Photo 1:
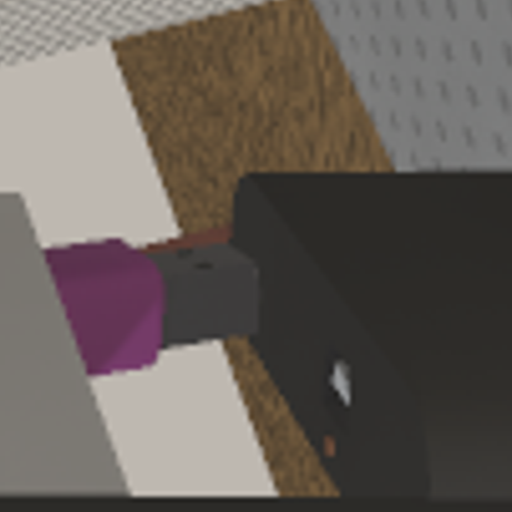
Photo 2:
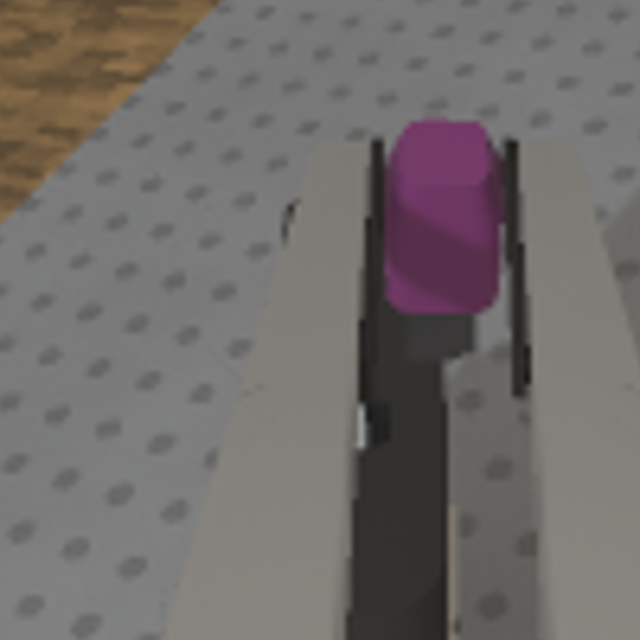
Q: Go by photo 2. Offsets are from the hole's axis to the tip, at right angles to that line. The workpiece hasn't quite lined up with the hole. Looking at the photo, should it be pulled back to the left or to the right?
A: It should be pulled back to the left.

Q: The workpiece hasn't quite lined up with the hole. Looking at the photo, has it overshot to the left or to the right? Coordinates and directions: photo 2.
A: It has overshot to the right.

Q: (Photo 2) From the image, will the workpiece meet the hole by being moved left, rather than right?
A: Yes

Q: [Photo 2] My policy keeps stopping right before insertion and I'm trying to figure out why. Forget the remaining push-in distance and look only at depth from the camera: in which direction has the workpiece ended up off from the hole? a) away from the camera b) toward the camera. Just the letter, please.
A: a

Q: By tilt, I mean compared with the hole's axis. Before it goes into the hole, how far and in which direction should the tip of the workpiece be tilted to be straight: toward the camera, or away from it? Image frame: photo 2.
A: 18° toward the camera

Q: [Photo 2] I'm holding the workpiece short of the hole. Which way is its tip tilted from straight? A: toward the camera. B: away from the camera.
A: B
